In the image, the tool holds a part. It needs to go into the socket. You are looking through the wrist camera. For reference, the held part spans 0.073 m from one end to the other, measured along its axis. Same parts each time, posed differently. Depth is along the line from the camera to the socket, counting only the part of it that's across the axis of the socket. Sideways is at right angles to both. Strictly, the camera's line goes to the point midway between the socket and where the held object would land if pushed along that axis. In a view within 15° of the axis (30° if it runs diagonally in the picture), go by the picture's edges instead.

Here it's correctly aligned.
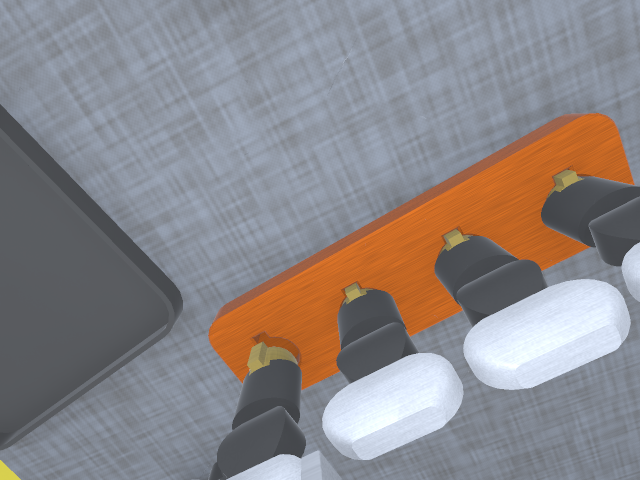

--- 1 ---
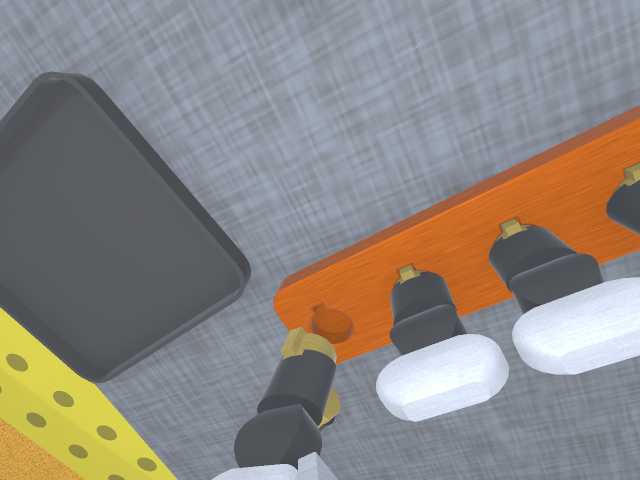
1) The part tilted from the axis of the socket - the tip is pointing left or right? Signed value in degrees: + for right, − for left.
8
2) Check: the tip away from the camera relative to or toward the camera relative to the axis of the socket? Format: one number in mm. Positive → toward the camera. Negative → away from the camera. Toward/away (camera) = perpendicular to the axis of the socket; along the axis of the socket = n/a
7.5
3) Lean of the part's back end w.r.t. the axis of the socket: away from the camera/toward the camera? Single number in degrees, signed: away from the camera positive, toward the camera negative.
6
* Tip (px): (313, 350)
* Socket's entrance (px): (331, 327)
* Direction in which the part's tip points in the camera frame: [0.27, -0.46, 0.85]

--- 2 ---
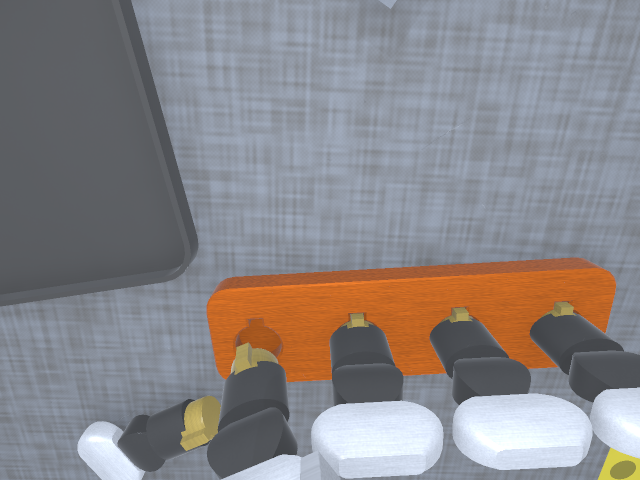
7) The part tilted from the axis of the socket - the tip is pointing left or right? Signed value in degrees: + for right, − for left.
-8
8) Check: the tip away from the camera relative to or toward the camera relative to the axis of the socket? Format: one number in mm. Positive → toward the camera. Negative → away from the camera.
-3.0
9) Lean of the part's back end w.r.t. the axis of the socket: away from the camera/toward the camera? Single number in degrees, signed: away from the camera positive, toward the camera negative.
-2
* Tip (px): (255, 367)
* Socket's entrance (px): (258, 346)
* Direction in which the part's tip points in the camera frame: [-0.15, -0.32, 0.94]

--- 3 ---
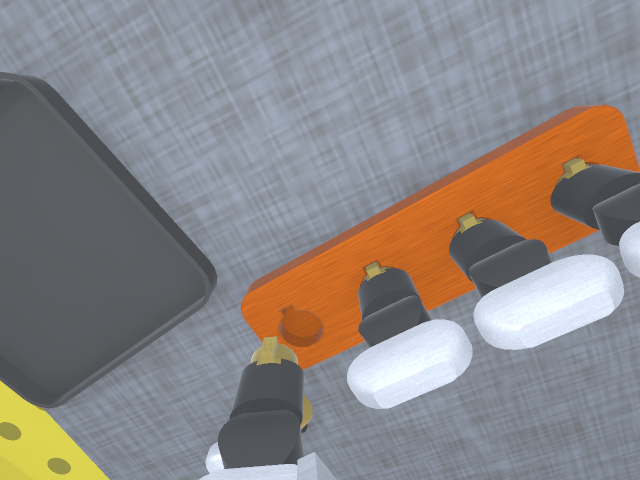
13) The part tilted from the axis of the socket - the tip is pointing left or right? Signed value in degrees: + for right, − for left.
-2
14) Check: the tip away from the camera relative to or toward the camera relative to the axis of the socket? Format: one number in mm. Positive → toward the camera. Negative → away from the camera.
-2.4
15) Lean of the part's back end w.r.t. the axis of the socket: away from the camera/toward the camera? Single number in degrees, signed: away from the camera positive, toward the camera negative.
0
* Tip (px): (274, 361)
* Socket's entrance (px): (301, 330)
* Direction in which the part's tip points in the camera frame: [-0.02, -0.36, 0.93]

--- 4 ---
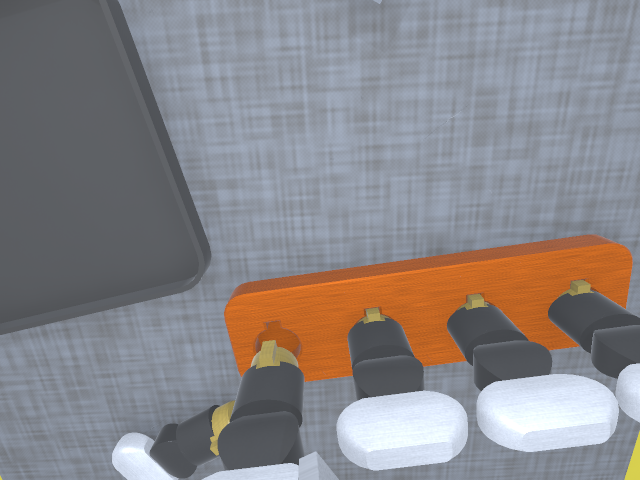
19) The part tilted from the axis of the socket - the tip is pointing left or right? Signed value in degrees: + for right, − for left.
0
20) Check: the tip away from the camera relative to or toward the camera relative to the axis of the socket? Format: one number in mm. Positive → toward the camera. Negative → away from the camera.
-0.1
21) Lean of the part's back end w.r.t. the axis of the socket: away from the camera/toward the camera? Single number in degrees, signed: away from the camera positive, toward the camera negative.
0
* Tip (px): (275, 365)
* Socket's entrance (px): (277, 348)
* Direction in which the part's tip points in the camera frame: [-0.01, -0.32, 0.95]

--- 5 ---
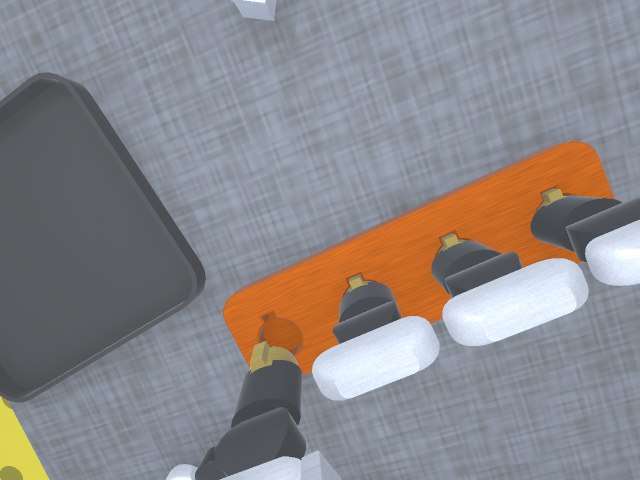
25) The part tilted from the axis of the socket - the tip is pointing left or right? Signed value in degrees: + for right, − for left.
-8
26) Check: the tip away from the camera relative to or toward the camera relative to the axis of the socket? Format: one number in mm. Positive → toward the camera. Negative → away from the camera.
-2.2
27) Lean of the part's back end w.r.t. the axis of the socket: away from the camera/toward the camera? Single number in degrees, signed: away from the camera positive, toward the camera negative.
7
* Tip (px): (274, 365)
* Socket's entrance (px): (280, 340)
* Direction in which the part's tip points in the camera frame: [-0.01, -0.32, 0.95]

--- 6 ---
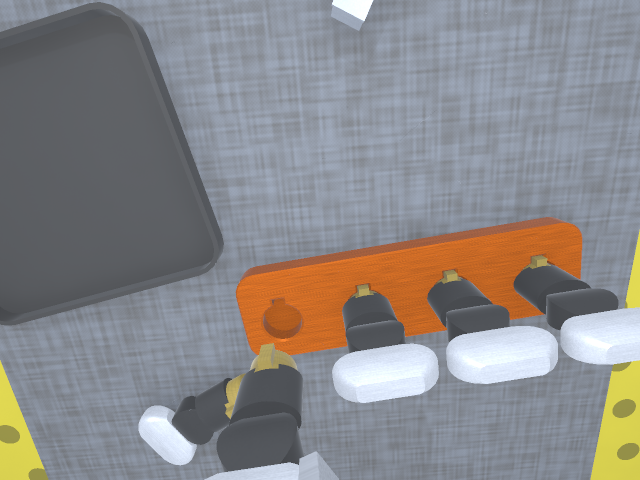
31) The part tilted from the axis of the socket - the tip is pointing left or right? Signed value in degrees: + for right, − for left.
0
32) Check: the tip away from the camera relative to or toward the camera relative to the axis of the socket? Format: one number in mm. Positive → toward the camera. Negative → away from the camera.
-0.2
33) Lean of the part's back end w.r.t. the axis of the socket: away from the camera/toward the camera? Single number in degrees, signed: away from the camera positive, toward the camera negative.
0
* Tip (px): (274, 368)
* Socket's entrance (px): (282, 322)
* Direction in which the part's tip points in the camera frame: [-0.02, -0.30, 0.95]

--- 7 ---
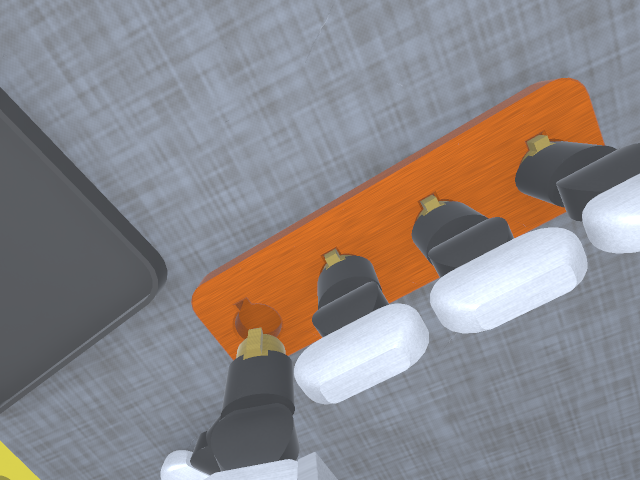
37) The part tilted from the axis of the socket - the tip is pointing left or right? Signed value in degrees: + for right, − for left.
-7
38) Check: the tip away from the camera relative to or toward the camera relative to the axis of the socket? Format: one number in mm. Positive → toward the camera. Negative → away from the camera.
-3.8
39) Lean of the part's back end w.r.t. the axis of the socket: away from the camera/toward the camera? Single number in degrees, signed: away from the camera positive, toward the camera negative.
6
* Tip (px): (261, 351)
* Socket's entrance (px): (258, 325)
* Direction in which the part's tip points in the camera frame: [-0.11, -0.44, 0.89]
